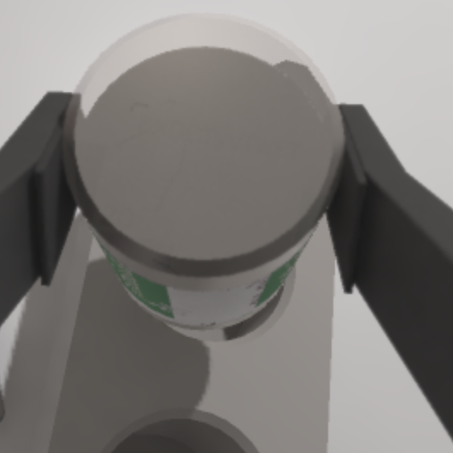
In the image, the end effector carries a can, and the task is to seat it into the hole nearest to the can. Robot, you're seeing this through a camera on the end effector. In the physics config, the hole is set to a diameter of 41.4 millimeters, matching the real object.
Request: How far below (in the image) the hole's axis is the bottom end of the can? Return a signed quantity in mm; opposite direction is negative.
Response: 5
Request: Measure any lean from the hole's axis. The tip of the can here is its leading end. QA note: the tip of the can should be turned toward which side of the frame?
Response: Left
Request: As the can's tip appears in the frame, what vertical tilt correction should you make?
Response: Tip tilted down
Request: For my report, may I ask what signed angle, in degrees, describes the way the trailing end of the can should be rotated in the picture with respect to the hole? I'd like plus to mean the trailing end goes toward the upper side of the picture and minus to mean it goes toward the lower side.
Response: +7.9°
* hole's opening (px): (214,257)
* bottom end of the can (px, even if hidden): (203,238)
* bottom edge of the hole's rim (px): (211,339)
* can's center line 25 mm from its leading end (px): (204,209)
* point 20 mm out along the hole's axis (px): (240,231)
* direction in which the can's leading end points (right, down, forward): [-0.08, 0.36, 0.93]
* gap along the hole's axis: 26 mm
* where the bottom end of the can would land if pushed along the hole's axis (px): (172,272)
